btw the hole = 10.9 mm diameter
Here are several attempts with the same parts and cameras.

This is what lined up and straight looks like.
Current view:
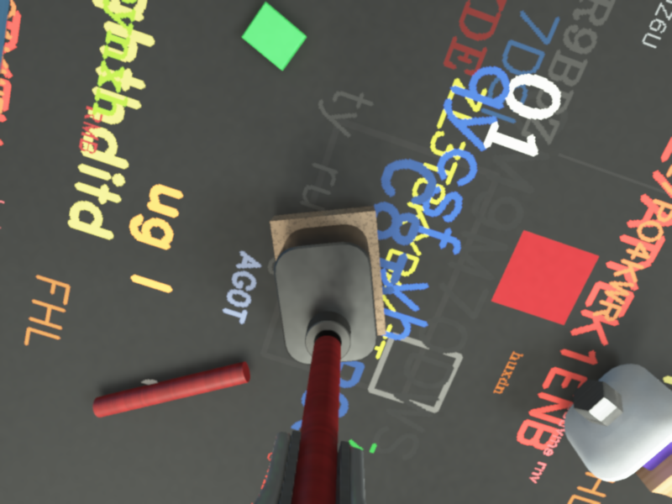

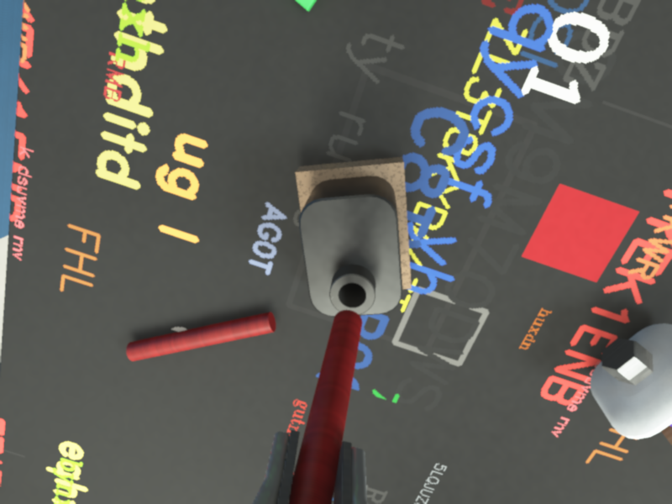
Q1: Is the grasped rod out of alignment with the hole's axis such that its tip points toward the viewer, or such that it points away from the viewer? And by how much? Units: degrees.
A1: 7° toward
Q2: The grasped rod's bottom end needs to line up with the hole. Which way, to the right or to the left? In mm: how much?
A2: 0.4 mm right
